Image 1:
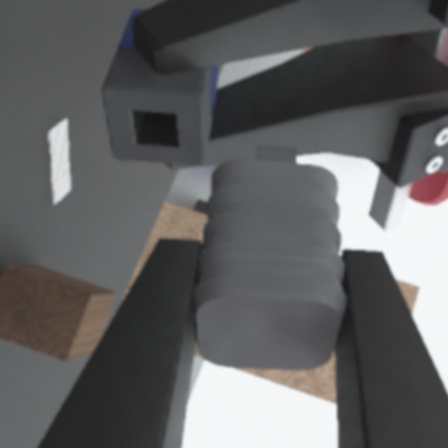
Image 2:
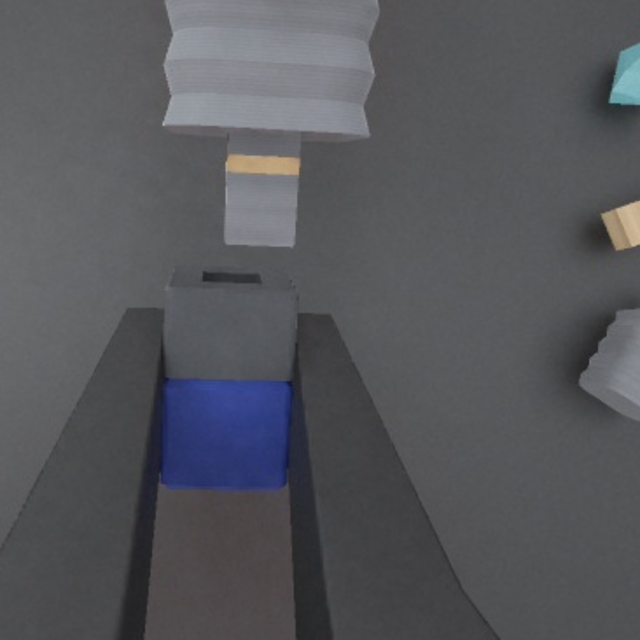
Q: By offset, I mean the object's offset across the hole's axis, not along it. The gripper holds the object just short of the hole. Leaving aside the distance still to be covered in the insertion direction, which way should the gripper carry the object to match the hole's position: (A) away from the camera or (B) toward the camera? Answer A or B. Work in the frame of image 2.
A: A

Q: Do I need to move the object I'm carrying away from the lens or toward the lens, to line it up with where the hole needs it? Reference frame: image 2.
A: I need to move it away from the lens.

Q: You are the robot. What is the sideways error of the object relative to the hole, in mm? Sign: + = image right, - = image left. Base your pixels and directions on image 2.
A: +2.4 mm
